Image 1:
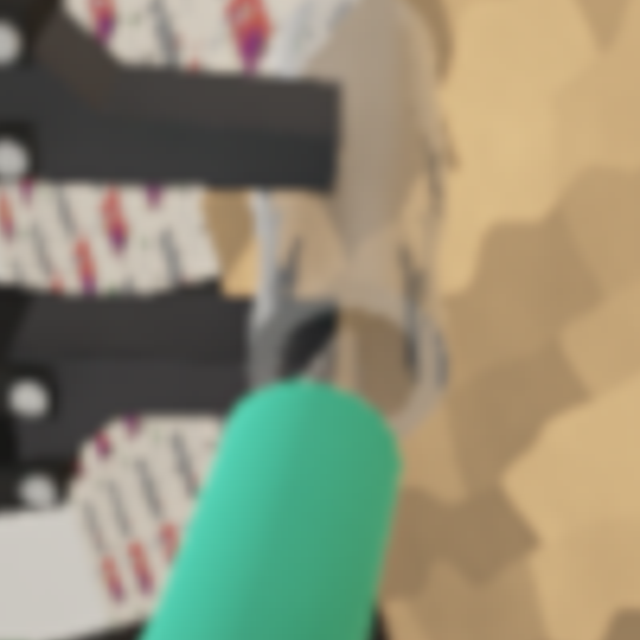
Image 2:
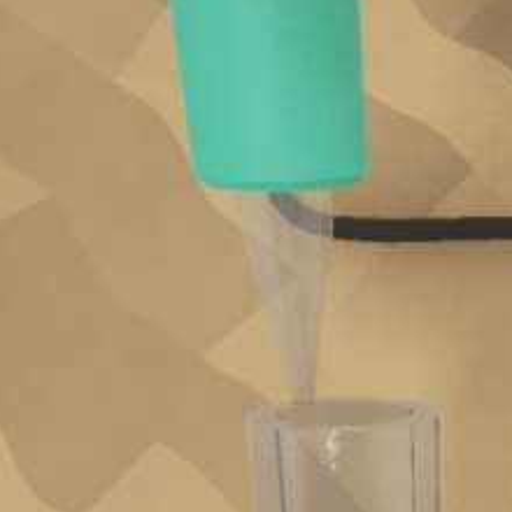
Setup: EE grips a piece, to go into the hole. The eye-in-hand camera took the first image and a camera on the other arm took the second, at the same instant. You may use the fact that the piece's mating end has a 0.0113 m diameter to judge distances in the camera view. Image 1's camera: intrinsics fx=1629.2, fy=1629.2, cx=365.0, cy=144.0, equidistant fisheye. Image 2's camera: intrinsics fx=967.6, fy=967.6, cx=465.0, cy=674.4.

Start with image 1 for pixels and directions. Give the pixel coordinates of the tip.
(347, 338)
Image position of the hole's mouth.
(348, 369)
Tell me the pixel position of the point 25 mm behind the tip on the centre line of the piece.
(310, 462)
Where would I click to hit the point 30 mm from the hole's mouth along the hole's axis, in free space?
(345, 526)
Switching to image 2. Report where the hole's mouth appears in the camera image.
(343, 412)
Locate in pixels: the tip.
(303, 404)
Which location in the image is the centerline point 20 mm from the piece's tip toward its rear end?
(286, 218)
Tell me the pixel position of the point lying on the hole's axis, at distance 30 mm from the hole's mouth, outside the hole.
(328, 122)
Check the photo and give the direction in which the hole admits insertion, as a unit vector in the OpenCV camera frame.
[0.00, 0.90, 0.43]
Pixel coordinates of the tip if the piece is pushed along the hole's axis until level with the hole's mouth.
(304, 413)
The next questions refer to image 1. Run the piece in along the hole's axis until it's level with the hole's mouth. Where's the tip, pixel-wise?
(347, 334)
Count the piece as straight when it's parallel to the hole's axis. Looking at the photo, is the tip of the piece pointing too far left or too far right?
It's pointing too far right.
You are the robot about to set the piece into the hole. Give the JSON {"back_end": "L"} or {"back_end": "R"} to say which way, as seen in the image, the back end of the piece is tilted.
{"back_end": "L"}
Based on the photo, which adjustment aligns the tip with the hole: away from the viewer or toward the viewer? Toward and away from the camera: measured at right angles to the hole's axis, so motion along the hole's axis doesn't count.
Away
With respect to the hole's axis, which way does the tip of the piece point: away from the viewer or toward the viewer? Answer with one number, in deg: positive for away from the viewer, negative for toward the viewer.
0
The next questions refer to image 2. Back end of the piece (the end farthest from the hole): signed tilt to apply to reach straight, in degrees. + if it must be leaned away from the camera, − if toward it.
8°
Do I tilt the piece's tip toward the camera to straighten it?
Yes.
